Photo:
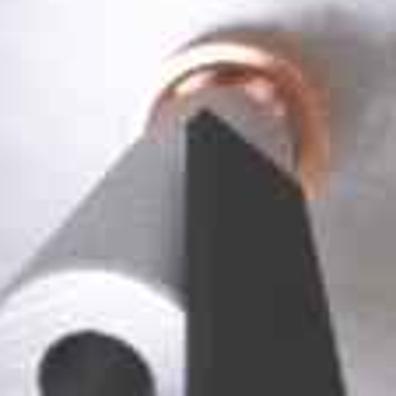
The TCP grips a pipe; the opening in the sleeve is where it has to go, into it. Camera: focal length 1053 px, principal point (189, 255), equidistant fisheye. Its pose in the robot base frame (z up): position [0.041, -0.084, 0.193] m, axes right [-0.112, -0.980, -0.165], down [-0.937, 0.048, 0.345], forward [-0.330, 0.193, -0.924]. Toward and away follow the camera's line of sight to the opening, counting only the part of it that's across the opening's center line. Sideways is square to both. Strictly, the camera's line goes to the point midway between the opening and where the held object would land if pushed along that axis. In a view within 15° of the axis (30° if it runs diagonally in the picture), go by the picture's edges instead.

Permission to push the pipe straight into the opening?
Yes. It's lined up and straight, so push it straight in.
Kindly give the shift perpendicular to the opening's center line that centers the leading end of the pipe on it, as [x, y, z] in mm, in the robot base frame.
[0.0, 0.0, 0.0]
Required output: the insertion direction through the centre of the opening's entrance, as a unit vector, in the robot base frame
[0.00, 0.00, -1.00]
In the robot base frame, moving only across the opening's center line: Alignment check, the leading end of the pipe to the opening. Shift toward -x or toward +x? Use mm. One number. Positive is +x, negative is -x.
0.0
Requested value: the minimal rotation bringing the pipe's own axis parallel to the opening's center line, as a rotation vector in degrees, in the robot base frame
[0, 0, 0]
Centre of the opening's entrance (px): (226, 144)
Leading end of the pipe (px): (218, 159)
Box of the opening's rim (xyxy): [153, 71, 300, 215]
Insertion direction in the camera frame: [0.17, -0.35, 0.92]
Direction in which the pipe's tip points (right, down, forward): [0.17, -0.35, 0.92]
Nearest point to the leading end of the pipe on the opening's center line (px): (218, 159)
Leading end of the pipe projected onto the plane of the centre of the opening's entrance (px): (226, 145)
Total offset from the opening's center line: 0.0 mm
